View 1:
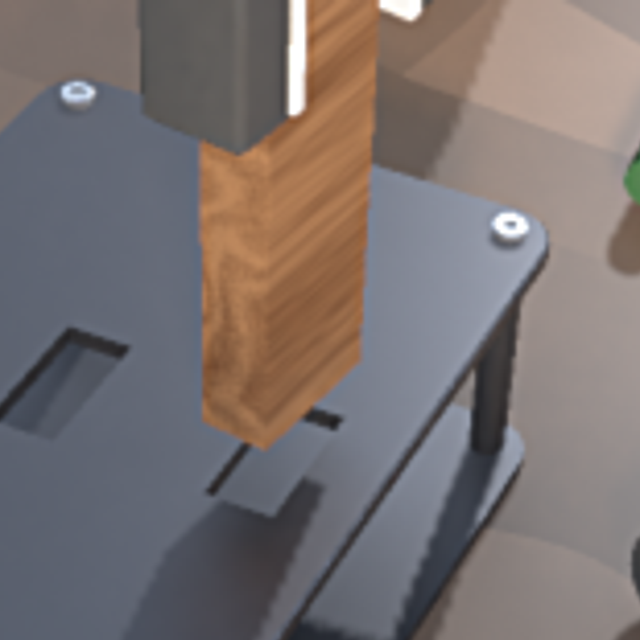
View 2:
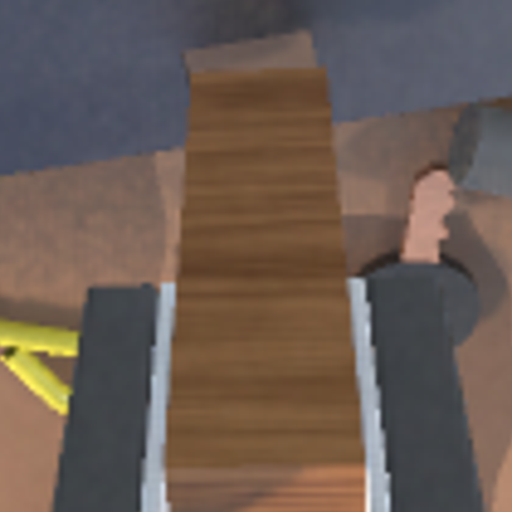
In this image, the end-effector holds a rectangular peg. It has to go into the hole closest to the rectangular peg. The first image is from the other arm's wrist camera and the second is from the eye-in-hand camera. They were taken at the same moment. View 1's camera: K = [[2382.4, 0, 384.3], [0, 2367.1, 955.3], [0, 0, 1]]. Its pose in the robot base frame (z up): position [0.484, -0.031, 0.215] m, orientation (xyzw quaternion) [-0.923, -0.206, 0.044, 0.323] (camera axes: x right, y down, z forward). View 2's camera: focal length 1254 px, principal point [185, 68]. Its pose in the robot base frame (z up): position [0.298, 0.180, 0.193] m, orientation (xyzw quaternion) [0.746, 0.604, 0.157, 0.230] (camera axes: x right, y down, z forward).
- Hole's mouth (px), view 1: [275, 454]
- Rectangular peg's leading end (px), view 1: [282, 391]
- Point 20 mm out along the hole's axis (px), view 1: [278, 309]
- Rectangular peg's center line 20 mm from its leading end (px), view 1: [286, 239]
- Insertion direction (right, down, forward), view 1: [-0.05, 0.61, 0.79]
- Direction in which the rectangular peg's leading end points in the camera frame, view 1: [-0.05, 0.61, 0.79]
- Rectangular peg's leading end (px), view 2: [260, 94]
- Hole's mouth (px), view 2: [250, 65]
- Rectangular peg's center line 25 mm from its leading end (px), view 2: [261, 204]
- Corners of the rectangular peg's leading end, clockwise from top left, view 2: [191, 72], [326, 66], [327, 115], [195, 120]
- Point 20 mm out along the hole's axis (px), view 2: [250, 145]
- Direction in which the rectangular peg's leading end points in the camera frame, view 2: [0.04, -0.53, 0.84]
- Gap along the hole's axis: 8.0 mm
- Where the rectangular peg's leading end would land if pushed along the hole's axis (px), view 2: [259, 64]
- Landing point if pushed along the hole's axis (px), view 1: [281, 447]
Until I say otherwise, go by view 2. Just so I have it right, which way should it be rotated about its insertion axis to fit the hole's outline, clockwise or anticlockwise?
Anticlockwise
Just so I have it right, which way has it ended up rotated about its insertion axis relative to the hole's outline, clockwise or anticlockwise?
Clockwise
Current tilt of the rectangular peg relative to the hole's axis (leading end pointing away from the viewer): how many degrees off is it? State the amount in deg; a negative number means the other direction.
0
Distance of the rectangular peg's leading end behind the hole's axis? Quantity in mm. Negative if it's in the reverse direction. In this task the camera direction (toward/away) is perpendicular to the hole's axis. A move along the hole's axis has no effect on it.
-0.2
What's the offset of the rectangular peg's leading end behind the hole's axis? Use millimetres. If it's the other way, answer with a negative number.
-0.2
